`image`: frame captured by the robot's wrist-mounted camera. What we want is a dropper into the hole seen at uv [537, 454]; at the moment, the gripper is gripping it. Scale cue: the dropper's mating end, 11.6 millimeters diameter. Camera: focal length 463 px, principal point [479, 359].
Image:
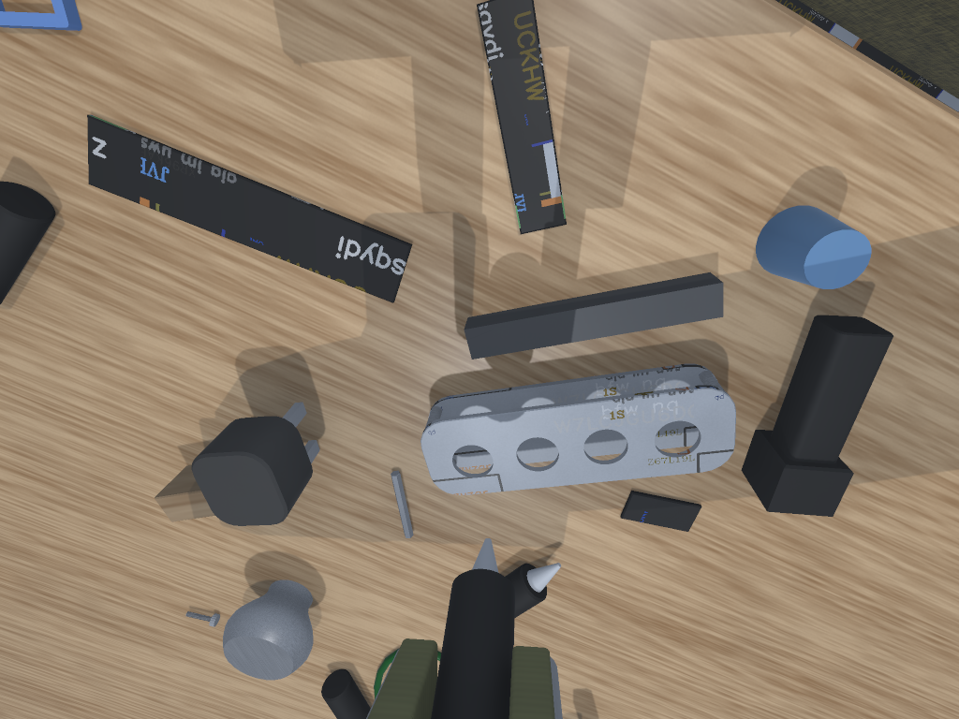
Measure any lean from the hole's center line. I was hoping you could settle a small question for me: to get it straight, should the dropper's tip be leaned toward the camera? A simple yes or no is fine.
No
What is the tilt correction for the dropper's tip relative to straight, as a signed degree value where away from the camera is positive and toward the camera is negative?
+3°
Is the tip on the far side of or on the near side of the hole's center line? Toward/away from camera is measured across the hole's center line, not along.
Far side
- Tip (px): [488, 540]
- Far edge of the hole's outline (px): [536, 471]
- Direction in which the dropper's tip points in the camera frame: [0.09, -0.49, 0.87]
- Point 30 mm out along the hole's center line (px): [539, 506]
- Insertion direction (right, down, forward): [0.09, -0.44, 0.89]
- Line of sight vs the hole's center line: 38 degrees
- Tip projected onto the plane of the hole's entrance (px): [495, 463]
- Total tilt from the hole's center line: 3 degrees
